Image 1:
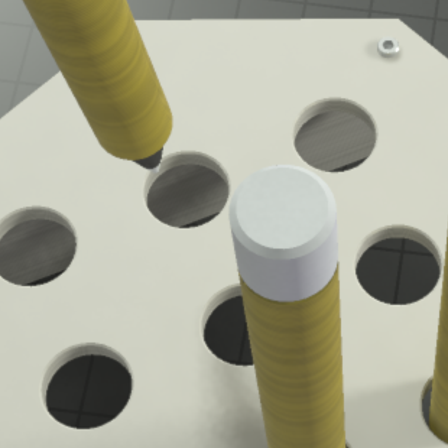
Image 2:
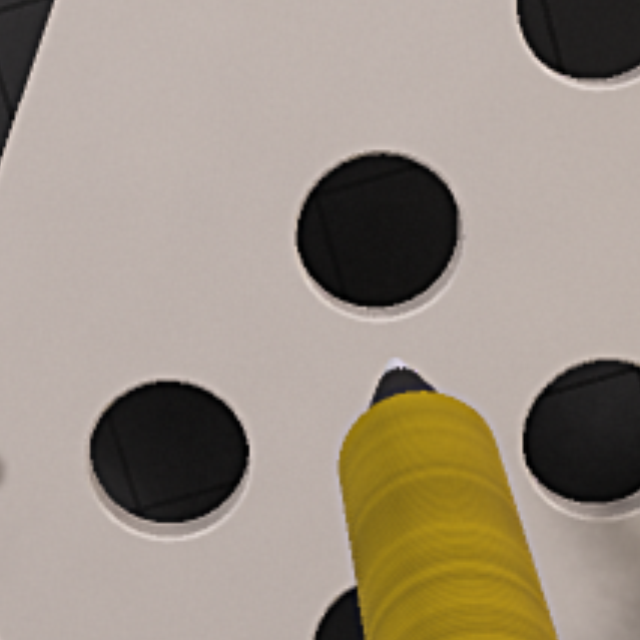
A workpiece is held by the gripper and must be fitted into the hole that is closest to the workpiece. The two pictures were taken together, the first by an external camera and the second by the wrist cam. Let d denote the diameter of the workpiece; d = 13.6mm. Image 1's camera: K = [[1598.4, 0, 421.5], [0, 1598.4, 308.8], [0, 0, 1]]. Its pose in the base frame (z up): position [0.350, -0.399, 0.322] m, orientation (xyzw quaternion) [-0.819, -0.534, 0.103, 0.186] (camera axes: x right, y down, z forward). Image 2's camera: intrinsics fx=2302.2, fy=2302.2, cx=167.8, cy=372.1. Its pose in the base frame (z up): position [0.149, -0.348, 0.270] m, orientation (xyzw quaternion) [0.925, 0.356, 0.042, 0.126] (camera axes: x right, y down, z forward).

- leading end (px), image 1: (155, 169)
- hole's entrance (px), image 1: (186, 189)
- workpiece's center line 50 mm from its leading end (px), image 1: (99, 50)
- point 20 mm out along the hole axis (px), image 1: (175, 137)
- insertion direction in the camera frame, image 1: [-0.03, 0.41, 0.91]
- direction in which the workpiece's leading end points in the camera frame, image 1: [0.01, 0.29, 0.96]
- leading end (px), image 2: (394, 364)
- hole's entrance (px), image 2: (380, 237)
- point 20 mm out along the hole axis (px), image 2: (396, 281)
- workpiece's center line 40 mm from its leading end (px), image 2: (442, 568)
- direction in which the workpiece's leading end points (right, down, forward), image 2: [0.00, -0.40, 0.92]
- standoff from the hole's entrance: 20.4 mm
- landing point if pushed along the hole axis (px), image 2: (378, 312)
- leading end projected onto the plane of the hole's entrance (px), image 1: (167, 221)
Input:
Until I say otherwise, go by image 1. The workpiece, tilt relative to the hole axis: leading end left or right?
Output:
right
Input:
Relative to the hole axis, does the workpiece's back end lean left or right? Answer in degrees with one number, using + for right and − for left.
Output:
-4
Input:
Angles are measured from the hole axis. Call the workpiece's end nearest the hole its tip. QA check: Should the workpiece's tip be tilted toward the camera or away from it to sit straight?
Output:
The tip should be tilted 7° toward the camera.
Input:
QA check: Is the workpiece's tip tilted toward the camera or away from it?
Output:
The tip is tilted 7° away from the camera.
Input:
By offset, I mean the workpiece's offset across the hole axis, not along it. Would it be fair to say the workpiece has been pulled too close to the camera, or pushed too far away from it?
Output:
pulled
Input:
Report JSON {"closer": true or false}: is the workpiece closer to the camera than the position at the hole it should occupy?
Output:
{"closer": true}
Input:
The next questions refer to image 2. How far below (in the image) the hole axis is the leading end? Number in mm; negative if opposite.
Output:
+7.8
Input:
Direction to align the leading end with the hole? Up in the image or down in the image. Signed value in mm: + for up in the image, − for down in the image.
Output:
+7.8
